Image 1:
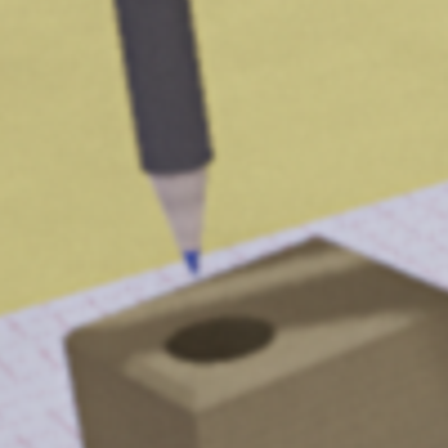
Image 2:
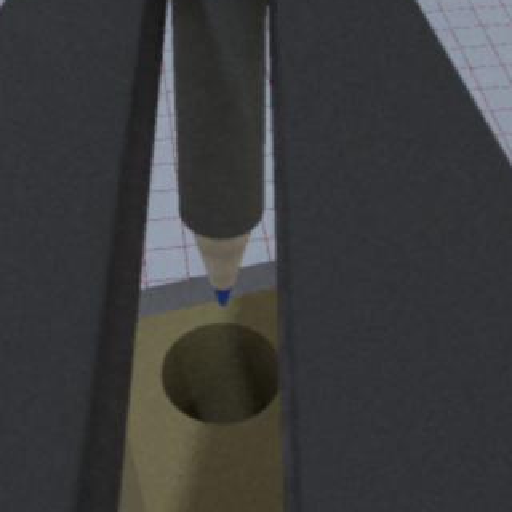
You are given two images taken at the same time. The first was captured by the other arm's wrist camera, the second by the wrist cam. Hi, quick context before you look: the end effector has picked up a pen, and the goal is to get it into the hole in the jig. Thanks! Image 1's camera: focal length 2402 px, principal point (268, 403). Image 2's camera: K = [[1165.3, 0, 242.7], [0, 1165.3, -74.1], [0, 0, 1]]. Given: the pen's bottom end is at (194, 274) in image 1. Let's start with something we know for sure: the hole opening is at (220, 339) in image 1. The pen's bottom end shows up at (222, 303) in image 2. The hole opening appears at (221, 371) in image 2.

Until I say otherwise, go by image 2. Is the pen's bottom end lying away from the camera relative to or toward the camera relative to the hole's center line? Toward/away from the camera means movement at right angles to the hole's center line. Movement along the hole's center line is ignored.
Away
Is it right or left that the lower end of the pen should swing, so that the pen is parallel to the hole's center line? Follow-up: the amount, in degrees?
0°
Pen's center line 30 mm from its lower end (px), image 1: (160, 57)
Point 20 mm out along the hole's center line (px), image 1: (198, 200)
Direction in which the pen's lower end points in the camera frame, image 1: [0.13, 0.89, 0.43]
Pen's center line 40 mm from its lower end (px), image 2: (219, 37)
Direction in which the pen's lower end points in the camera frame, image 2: [0.00, 0.86, 0.51]
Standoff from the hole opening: 10 mm
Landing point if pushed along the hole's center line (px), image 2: (223, 357)
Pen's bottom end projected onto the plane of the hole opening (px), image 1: (205, 343)
